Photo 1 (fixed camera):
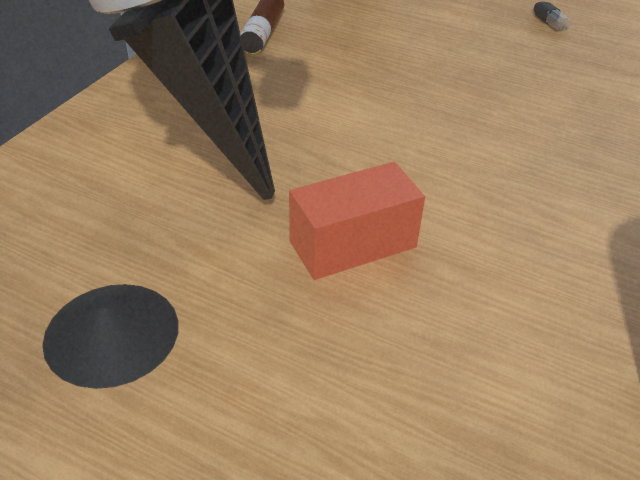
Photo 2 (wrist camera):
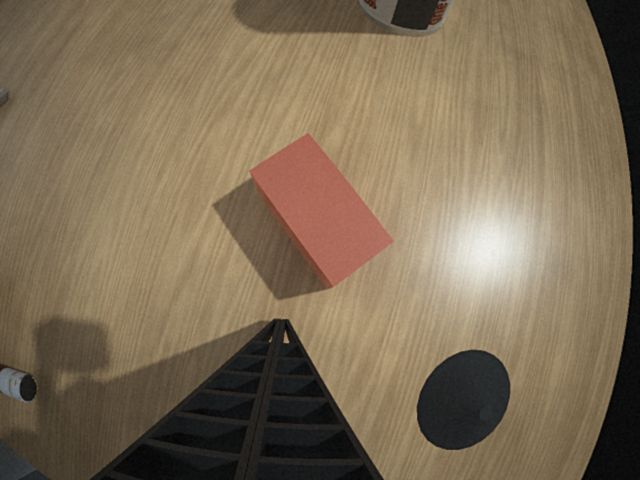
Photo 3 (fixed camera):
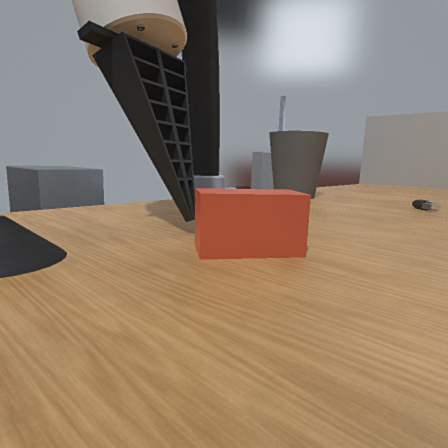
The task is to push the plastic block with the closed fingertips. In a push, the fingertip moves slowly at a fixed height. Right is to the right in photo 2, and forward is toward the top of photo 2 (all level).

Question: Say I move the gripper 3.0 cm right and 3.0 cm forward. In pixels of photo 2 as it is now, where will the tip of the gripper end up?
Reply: [346, 259]

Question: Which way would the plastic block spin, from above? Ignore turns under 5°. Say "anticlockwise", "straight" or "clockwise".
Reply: anticlockwise

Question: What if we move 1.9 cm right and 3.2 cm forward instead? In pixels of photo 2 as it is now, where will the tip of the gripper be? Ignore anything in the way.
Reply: [323, 253]

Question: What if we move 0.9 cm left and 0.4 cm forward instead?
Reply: [260, 315]

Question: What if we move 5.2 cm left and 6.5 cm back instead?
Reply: [180, 444]
